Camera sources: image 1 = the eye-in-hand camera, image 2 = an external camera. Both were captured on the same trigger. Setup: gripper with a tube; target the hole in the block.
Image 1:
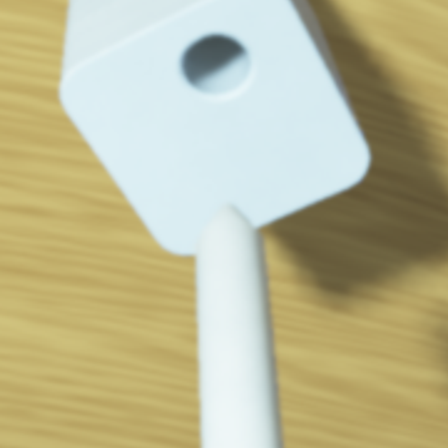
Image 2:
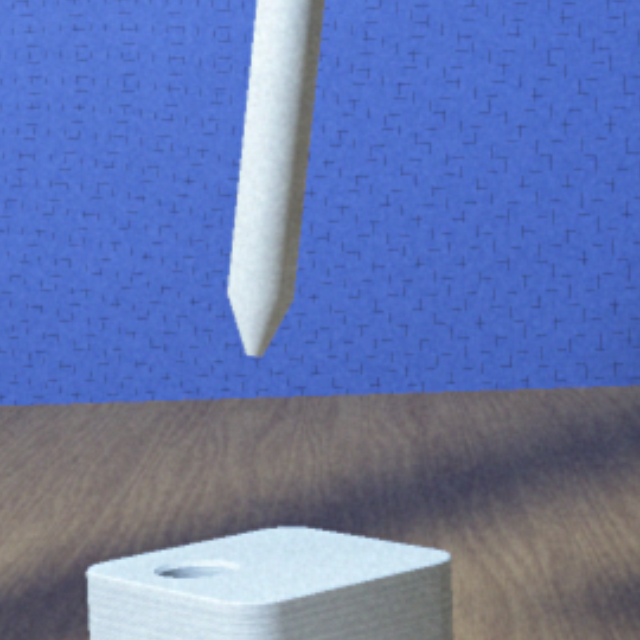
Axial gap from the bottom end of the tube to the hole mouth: 34.5 mm
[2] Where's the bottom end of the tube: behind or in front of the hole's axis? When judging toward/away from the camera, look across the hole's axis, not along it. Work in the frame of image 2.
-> Behind
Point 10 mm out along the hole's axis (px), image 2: x=194, y=508
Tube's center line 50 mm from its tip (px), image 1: x=242, y=438
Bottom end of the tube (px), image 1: x=227, y=209
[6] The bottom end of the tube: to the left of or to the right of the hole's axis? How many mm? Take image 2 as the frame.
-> Right, 10.7 mm
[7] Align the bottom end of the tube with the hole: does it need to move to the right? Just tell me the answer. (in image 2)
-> No
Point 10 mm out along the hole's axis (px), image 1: x=220, y=89
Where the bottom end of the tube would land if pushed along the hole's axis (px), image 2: x=262, y=563
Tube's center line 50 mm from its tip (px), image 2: x=286, y=47
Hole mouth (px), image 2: x=196, y=568
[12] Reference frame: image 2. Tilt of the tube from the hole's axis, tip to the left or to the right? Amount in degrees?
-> Left, 8°
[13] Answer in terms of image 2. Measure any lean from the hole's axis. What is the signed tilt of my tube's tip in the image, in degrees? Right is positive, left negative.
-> -8°
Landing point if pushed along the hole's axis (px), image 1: x=213, y=118
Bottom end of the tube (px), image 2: x=254, y=355
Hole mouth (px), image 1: x=216, y=67
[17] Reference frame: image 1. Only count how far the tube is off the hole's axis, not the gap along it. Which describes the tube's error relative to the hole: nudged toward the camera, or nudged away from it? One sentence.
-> It's nudged away from the camera.
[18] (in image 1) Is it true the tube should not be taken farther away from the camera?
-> Yes
